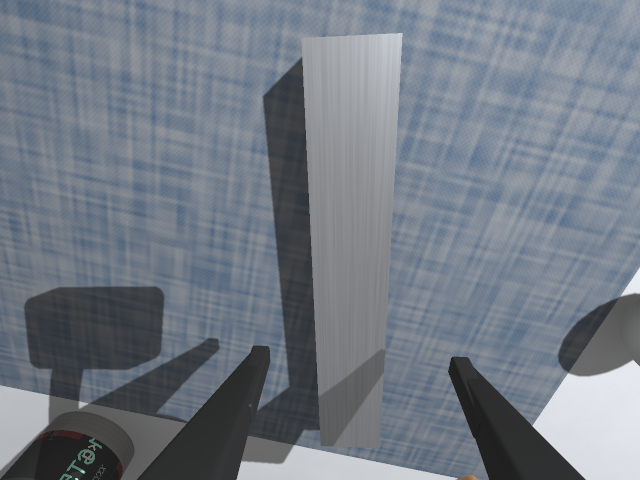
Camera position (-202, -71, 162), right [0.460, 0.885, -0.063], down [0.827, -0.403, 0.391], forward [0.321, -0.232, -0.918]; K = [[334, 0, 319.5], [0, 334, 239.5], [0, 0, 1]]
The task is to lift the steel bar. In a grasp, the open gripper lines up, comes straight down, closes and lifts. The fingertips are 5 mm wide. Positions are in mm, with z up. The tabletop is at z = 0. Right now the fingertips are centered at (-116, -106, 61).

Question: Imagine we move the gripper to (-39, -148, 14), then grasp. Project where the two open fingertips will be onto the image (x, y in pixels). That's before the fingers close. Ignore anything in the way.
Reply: (290, 411) and (402, 418)

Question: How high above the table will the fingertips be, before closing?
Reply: 14 mm

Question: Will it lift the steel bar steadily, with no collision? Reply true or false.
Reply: false

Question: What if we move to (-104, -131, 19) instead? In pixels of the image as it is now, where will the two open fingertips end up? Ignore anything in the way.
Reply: (257, 330) and (387, 337)

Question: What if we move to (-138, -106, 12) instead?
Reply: (267, 254) and (405, 260)
